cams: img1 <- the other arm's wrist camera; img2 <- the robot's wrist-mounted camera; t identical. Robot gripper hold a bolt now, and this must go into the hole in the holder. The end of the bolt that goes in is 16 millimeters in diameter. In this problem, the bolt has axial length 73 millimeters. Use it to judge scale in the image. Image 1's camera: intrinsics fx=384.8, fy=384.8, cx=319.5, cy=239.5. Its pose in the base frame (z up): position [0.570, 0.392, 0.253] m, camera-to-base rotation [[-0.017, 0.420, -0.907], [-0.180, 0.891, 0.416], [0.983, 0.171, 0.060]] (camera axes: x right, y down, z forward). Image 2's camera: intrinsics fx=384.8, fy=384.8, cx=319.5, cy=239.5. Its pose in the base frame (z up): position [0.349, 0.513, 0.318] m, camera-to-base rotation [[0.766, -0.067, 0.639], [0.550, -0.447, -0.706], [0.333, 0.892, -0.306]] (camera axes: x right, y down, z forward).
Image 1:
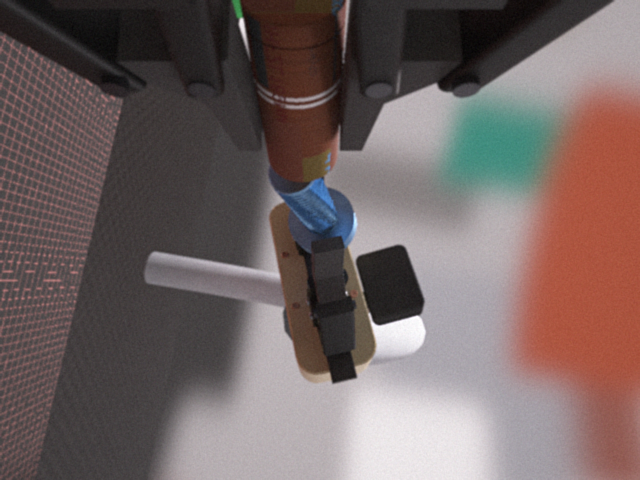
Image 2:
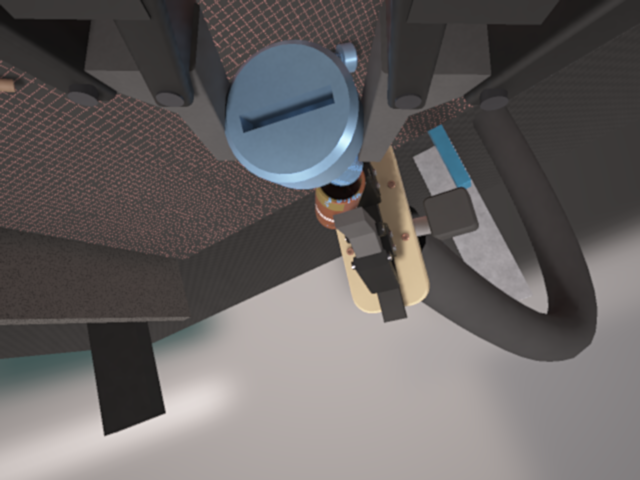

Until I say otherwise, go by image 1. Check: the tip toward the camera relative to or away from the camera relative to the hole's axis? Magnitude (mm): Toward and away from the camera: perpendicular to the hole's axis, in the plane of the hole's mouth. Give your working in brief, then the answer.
Image 1: tip at (291, 170), hole at (302, 154)
Image 2: tip at (343, 166), hole at (340, 179)
Let g be the gap along the axis, d the offset away from image 1's camera, and s the offset to the right in image 1
s ≈ -3.7 mm
In image 1 it looks 4.6 mm out along the axis: 0.65 g - 0.76 d - 0.02 s = 4.6
In image 2 it looks 0.2 mm across the axis (right is positive): -0.96 d + 0.29 s = 0.2
Solving: g = 5.4 mm, d = -1.3 mm
Final answer: 1.3 mm toward
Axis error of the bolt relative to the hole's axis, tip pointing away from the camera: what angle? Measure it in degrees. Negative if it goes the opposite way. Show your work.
Tip at (291, 170)
50 mm back along its center line: (317, 214)
If it were straight, that would be at (299, 244)
The difference has a component of 26.2 px away from the camera
At about 2.05 px/mm, that's 26.2 / 2.05 = 12.8 mm
Its back end leans asin(12.8 / 50) = 15° that way, so its tip points toward the camera
Final answer: -15
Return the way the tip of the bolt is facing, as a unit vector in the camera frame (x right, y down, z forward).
[-0.15, -0.20, -0.97]
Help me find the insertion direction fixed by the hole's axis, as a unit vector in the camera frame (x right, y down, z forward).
[0.00, -0.46, -0.89]
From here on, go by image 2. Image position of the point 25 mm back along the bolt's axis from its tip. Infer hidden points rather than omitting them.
(330, 153)
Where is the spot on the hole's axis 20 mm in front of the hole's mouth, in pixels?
(343, 160)
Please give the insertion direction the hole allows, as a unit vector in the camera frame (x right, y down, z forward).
[-0.01, 0.19, 0.98]
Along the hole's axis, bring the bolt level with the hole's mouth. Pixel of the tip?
(342, 171)
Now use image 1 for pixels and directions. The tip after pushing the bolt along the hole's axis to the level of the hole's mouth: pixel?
(290, 159)
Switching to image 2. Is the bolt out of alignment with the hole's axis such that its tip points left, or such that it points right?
Right
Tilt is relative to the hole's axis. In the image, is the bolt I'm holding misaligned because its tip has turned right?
Yes
